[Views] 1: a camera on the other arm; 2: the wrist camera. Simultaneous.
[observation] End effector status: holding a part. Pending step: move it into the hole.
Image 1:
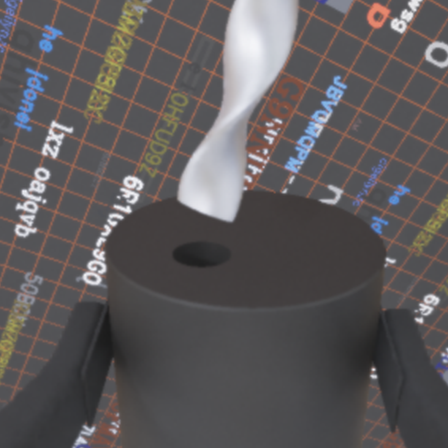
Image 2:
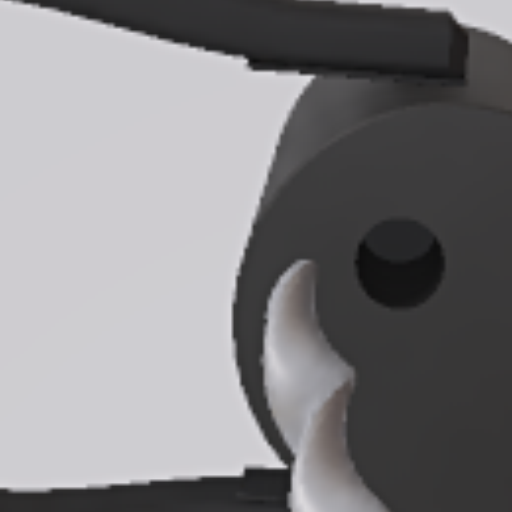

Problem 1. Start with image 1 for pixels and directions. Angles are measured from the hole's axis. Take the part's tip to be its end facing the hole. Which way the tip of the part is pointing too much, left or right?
It points too much to the left.
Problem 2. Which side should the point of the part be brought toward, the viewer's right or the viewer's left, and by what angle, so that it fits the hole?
The viewer's right, 18°
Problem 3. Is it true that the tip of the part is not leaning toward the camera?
No
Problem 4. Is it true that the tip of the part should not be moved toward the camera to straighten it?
Yes
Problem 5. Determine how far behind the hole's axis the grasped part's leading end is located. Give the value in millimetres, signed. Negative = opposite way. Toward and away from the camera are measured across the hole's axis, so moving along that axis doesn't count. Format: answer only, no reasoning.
-10.6
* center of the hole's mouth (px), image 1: (201, 253)
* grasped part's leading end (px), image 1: (204, 209)
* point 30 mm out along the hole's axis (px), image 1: (199, 54)
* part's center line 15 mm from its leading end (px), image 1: (238, 101)
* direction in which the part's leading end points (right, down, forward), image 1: [-0.33, 0.89, 0.33]
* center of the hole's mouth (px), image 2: (399, 264)
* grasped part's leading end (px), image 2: (291, 295)
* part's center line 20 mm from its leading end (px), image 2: (318, 414)
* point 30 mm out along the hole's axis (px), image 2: (401, 340)
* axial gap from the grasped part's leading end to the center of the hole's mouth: 11.8 mm
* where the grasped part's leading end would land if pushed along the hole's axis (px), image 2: (297, 268)
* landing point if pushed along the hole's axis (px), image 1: (205, 286)
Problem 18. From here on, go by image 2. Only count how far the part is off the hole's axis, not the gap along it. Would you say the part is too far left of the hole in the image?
Yes
